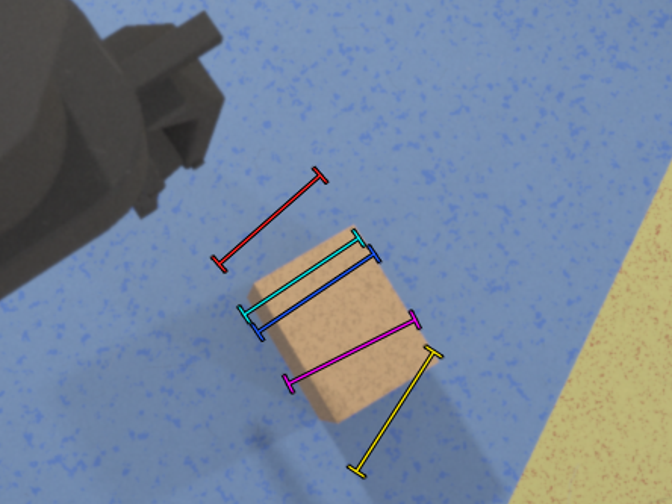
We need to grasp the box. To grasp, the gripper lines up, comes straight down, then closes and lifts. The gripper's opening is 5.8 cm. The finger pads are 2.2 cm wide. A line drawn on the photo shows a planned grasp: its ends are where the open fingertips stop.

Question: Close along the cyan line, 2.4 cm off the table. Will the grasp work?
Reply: Yes
